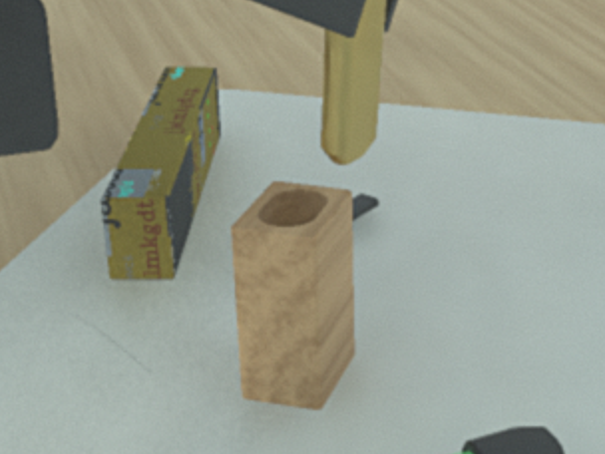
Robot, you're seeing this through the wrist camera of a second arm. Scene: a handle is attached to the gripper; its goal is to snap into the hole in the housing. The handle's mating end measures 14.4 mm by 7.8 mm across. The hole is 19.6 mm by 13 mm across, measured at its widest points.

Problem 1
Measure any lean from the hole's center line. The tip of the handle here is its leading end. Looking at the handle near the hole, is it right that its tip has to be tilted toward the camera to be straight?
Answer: Yes
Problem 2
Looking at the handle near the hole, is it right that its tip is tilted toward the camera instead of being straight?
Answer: No
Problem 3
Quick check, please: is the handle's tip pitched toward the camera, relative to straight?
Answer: No
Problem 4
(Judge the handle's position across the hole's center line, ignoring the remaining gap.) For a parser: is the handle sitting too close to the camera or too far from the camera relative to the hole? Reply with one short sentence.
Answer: It is too far from the camera.
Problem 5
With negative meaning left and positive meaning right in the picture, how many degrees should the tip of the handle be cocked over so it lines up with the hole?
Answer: 3.4°
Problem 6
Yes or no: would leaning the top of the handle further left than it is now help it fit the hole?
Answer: yes
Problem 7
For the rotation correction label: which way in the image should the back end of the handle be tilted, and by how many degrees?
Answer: Left, 3.4°
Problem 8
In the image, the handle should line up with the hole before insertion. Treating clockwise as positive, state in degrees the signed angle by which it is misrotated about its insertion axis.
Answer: +22.9°
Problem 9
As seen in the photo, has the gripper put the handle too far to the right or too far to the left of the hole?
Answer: It has put it too far to the right.
